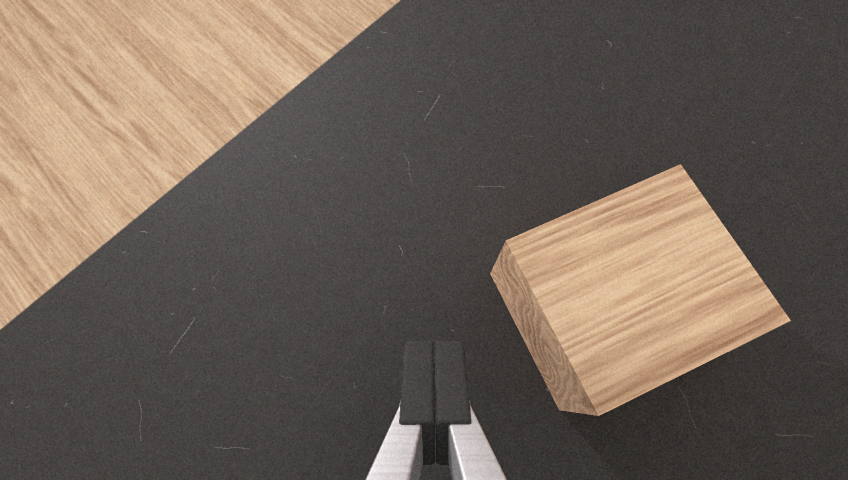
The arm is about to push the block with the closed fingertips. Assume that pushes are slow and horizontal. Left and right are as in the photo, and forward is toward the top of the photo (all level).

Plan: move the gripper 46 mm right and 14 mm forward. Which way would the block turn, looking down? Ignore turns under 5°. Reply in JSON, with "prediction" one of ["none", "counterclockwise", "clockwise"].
{"prediction": "none"}

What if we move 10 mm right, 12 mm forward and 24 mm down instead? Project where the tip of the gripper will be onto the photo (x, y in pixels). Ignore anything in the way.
(459, 332)

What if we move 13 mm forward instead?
(434, 321)
